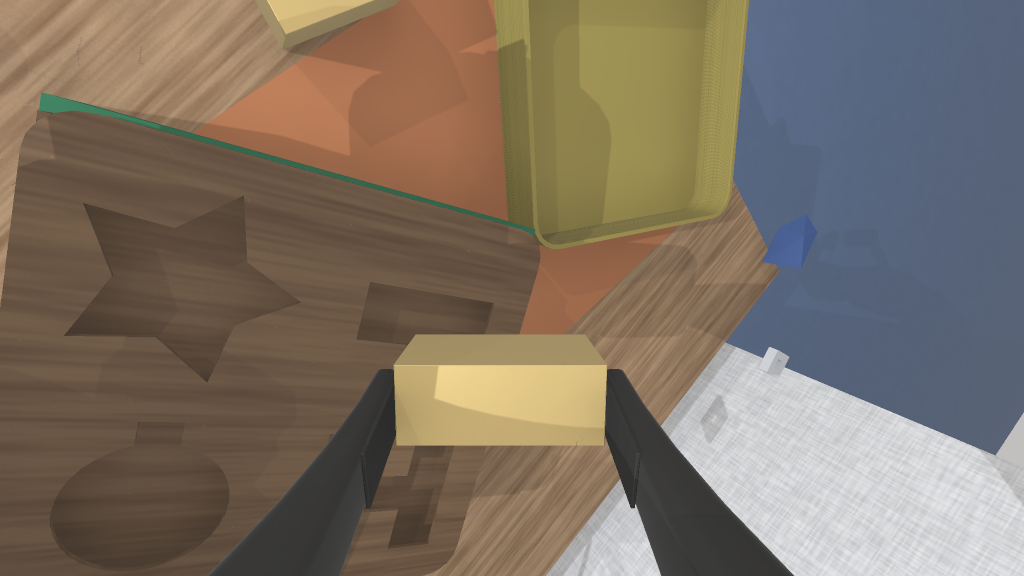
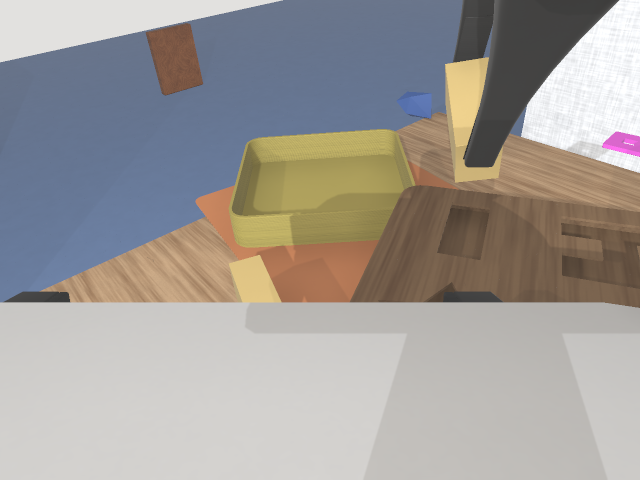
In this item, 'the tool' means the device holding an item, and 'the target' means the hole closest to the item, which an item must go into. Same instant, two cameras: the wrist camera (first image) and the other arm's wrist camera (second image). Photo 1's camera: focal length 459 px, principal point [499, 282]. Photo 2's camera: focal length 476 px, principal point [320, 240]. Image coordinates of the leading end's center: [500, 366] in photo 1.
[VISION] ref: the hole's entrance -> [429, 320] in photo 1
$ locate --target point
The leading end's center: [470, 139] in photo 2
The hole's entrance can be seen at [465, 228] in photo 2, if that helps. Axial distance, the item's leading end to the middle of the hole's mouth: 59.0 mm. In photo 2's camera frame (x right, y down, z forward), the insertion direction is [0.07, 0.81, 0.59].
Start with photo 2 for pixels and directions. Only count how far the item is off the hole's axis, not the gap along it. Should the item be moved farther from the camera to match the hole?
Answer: No

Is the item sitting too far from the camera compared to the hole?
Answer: Yes

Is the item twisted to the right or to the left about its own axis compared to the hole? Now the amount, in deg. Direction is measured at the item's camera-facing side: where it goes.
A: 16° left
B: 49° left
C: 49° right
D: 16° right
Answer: D

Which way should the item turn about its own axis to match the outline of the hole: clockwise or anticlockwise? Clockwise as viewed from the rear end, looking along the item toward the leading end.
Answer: Clockwise

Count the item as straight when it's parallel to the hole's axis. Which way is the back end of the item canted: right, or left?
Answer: It's canted left.

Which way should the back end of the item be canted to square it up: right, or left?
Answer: It should be canted right.

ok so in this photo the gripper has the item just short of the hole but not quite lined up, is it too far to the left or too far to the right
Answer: too far to the left

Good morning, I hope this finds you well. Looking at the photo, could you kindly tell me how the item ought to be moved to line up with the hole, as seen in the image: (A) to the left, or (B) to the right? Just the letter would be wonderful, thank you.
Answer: B

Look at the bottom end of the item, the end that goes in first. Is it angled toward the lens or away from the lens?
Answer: away

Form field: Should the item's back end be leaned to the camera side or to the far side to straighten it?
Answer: The back end should be leaned 28° to the far side.

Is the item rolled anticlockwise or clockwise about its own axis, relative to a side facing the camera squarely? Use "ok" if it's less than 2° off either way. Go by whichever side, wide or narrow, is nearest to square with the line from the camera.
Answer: Anticlockwise
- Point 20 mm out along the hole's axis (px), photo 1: [445, 335]
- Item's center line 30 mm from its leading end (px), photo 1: [500, 402]
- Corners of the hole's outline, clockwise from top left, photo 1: [370, 281], [494, 303], [480, 352], [356, 339]
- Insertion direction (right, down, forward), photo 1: [-0.45, -0.25, 0.86]
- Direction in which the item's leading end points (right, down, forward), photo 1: [0.00, -0.14, 0.99]
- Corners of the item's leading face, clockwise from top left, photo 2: [445, 105], [484, 99], [498, 178], [455, 182]
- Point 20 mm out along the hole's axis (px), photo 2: [468, 202]
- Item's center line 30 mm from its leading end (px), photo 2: [472, 103]
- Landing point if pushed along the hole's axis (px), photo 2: [459, 223]
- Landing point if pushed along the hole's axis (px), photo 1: [441, 313]
